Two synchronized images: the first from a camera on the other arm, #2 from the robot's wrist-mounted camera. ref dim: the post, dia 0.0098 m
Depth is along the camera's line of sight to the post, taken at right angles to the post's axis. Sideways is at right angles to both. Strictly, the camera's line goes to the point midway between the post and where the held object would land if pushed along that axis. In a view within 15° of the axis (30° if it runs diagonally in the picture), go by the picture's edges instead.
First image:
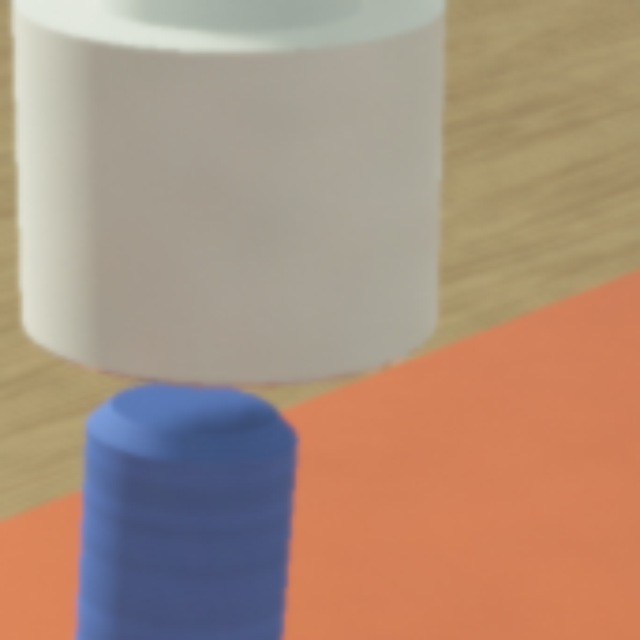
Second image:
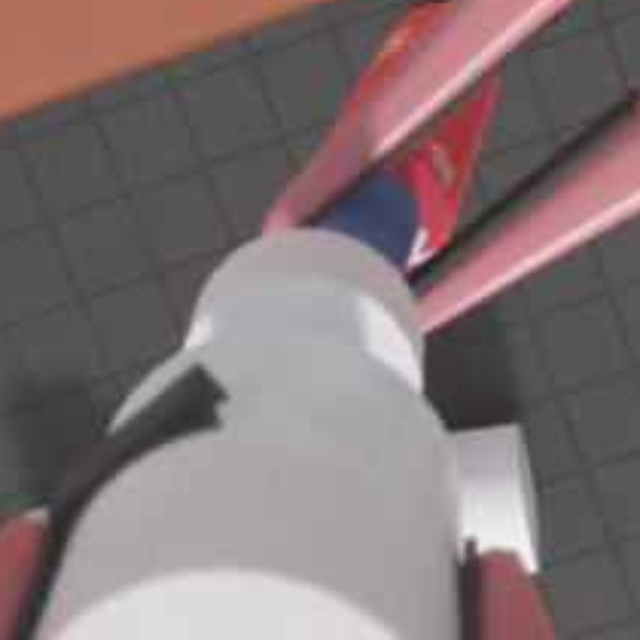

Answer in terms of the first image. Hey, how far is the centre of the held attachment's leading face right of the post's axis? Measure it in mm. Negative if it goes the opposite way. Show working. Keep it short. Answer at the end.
Leading end at (230, 323), post at (194, 407)
Gap along the axis ≈ 4.6 mm
Pushed straight on, it lands at (223, 421)
Its miss has a component of 30.2 px right
Scale that way ≈ 21.83 px/mm
Offset = 30.2 / 21.83 = 1.4 mm
Answer: +1.4
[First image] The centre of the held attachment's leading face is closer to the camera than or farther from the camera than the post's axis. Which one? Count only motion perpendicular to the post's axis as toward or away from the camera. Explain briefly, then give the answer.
The first image: leading end at (230, 323), post at (194, 407)
The second image: leading end at (308, 340), post at (311, 352)
Let g be the gap along the axis, d the offset away from the first image's camera, and s the offset to the right in the first image
s ≈ 1.4 mm
In the first image it looks 3.9 mm out along the axis: 0.95 g + 0.3 d = 3.9
In the second image it looks -0.7 mm out along the axis: 0.28 g + 0.89 d - 0.36 s = -0.7
Solving: g = 4.6 mm, d = -1.7 mm
Answer: Closer
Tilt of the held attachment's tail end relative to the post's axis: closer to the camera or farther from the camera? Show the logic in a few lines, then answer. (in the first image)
If it were straight, the held attachment would be seen about 74° from end-on
It's seen about 72° from end-on
Its tail end leans 74 - 72 = 2° closer to the camera, so its leading end points farther from the camera
Answer: Closer
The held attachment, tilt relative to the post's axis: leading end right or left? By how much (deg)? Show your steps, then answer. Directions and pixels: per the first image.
Leading end at (230, 323)
10 mm back along its center line: (229, 102)
If it were straight, that would be at (245, 101)
The difference has a component of 15.3 px left
At about 22.85 px/mm, that's 15.3 / 22.85 = 0.7 mm
Its tail end leans asin(0.7 / 10) = 4° that way, so its leading end points right
Answer: 4 degrees right
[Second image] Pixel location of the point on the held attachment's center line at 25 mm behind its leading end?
(291, 437)
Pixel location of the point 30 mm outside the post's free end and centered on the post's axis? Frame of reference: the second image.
(263, 458)
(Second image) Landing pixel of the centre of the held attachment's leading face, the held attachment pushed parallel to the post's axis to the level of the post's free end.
(314, 326)
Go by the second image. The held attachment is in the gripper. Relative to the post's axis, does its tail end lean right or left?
Right
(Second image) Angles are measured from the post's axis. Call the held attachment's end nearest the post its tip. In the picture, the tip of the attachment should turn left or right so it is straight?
right
